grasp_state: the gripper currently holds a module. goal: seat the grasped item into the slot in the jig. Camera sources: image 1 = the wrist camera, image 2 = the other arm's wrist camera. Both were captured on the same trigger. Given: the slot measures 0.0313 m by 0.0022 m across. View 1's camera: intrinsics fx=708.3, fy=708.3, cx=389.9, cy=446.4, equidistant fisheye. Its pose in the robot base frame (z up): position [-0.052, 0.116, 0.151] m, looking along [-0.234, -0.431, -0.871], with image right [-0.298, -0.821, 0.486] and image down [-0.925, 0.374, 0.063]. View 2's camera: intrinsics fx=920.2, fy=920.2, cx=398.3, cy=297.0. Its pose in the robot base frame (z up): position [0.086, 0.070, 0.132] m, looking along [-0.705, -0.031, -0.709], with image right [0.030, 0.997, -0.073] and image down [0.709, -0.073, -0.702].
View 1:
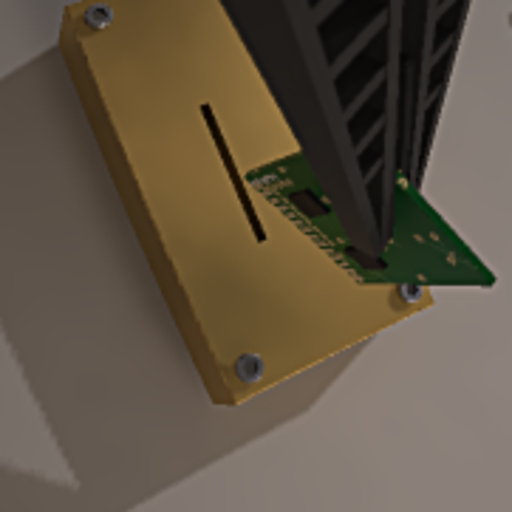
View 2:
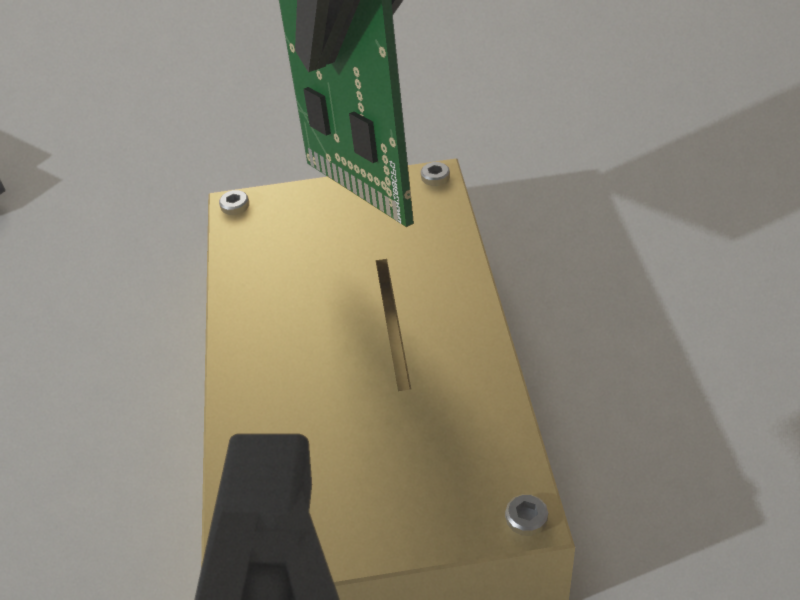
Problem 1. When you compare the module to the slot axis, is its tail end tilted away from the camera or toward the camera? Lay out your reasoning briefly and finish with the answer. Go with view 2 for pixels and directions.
If it were straight, the module would be seen about 52° from end-on
It's seen about 60° from end-on
Its tail end leans 60 - 52 = 8° away from the camera, so its leading end points toward the camera
Answer: away

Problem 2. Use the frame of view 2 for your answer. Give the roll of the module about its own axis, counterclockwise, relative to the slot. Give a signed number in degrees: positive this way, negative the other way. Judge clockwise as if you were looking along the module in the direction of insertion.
29

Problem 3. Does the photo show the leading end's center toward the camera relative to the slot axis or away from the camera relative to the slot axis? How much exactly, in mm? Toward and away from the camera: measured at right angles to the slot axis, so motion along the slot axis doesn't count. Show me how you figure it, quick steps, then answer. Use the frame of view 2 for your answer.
View 2: leading end at [357, 192], slot at [392, 320]
View 1: leading end at [305, 229], slot at [232, 171]
Let g be the gap along the axis, d the offset away from view 2's camera, and s the offset to the right in view 2
s ≈ -3.2 mm
In view 2 it looks 22.7 mm out along the axis: 0.69 g + 0.73 d + 0.01 s = 22.7
In view 1 it looks 17.1 mm across the axis (right is positive): 0.9 d - 0.43 s = 17.1
Solving: g = 14.5 mm, d = 17.5 mm
Answer: away, 17.5 mm

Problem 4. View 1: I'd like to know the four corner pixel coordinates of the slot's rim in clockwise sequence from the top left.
[198, 105], [208, 102], [267, 239], [258, 243]

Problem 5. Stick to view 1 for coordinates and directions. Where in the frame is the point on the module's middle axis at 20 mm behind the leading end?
[360, 220]

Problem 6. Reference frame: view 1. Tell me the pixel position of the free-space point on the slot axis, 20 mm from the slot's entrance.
[265, 139]

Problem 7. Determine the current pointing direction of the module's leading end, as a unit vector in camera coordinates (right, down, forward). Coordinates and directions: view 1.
[-0.54, -0.20, 0.82]

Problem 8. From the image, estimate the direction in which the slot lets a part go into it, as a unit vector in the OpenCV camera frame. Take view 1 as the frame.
[-0.49, -0.06, 0.87]

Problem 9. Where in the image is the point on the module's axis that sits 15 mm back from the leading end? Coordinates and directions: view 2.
[346, 113]

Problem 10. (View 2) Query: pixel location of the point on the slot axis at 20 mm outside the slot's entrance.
[382, 232]

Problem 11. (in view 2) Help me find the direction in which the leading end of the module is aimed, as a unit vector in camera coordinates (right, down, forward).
[0.10, 0.80, 0.59]

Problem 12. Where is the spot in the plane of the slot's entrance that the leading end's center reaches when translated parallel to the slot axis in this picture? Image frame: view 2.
[365, 254]

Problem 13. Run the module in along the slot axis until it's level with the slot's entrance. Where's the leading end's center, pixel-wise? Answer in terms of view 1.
[277, 244]

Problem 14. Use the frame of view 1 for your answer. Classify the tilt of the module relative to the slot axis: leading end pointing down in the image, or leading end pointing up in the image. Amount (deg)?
up, 8°

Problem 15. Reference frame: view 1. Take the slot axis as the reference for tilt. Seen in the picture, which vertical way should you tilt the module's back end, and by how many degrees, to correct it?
Up, 8°
